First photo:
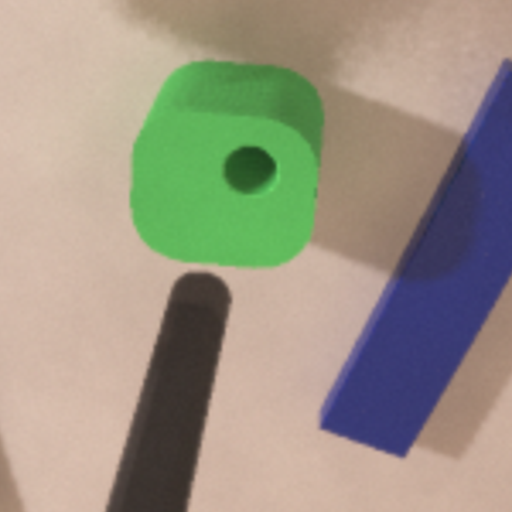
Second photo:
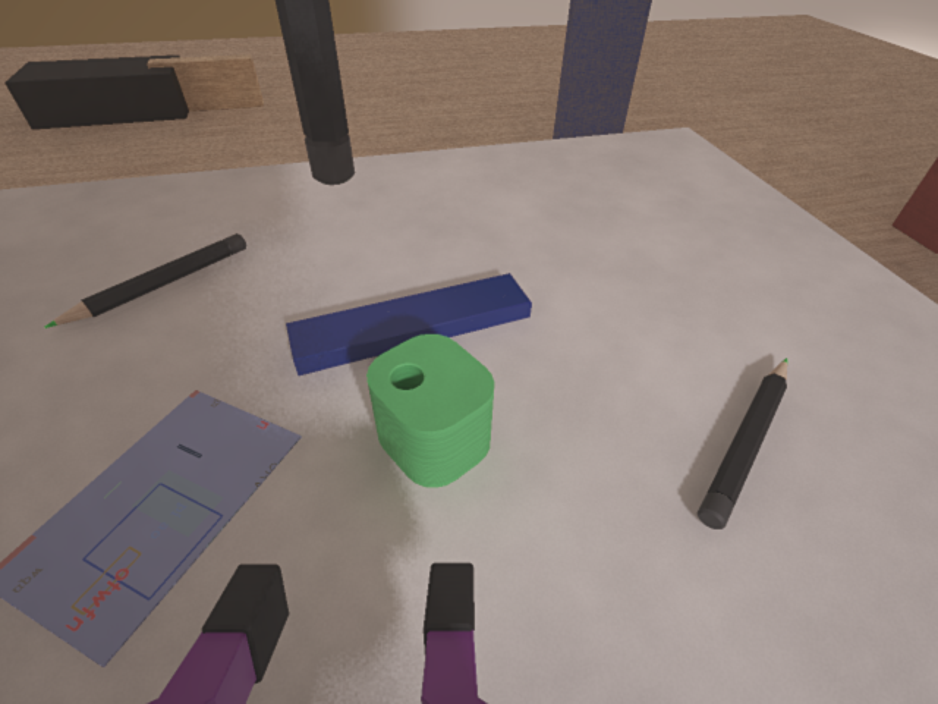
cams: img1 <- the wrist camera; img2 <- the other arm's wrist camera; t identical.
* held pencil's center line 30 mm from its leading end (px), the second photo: [306, 23]
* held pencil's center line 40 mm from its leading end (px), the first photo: [161, 452]
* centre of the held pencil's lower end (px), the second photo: [334, 177]
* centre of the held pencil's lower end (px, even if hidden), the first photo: [201, 294]
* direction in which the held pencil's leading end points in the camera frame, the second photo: [-0.02, 0.71, 0.70]
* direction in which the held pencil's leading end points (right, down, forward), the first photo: [0.00, -0.36, 0.93]
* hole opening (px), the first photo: [250, 171]
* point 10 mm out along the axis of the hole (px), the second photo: [404, 355]
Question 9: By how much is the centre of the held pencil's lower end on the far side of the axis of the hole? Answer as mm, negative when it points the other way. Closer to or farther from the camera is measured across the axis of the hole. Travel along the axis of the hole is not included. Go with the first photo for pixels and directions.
-13.4
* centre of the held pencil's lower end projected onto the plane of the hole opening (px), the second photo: [374, 397]
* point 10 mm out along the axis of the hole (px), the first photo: [246, 191]
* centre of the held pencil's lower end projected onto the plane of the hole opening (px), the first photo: [250, 112]
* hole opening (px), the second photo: [407, 376]
